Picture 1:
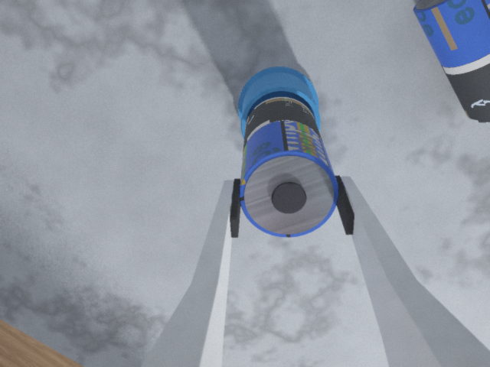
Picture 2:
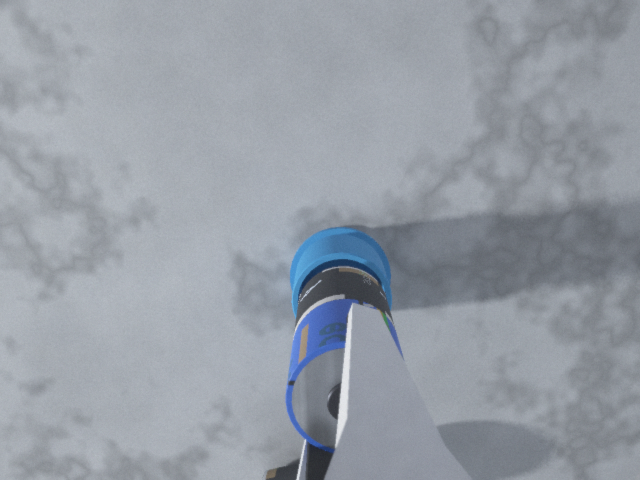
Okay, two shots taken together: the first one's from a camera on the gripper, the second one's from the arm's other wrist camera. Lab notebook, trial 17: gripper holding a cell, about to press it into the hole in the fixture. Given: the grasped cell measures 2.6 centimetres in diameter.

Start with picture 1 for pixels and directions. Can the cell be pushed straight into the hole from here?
Yes. It's lined up and straight, so push it straight in.
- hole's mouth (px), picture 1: [280, 125]
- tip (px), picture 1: [280, 131]
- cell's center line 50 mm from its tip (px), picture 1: [288, 197]
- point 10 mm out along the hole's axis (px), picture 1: [281, 134]
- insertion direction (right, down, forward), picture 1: [0.03, -0.45, 0.89]
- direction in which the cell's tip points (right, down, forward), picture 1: [0.03, -0.45, 0.89]
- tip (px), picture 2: [342, 308]
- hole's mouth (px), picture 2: [341, 301]
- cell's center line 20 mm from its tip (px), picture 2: [344, 338]
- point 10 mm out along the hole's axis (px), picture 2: [342, 314]
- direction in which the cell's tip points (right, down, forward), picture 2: [0.01, -0.25, 0.97]
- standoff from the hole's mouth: 7 mm
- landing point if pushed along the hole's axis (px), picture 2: [342, 300]
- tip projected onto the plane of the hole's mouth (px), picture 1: [279, 125]
